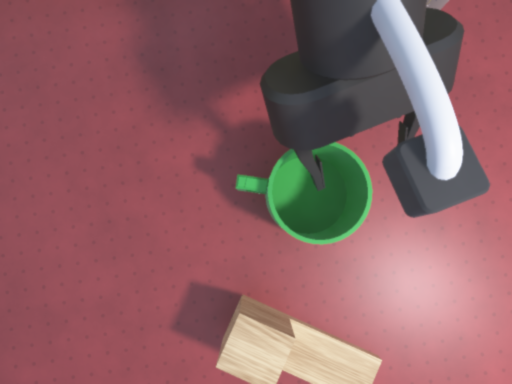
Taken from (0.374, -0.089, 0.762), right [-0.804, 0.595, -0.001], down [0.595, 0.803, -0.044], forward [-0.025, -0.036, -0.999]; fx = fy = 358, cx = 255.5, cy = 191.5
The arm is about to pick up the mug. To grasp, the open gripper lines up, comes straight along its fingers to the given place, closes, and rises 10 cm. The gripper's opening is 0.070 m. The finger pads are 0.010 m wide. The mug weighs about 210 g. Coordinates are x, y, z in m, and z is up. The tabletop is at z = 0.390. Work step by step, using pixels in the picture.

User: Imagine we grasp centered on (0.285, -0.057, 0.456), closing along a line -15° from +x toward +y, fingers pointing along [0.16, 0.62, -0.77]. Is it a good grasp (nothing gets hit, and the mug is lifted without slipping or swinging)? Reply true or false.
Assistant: Open fingertips: (323, 190) and (399, 160)
Their height above the table: 0.066 m
Way in: clear.
The fingers overlap it by 0.016 m from their tips.
Width at the pads: 0.005 m
Once gripped, the pads press on it head-on.
Weight: about 210 g
Center of mass: (305, 193)
The pads can hold that.
Answer: true
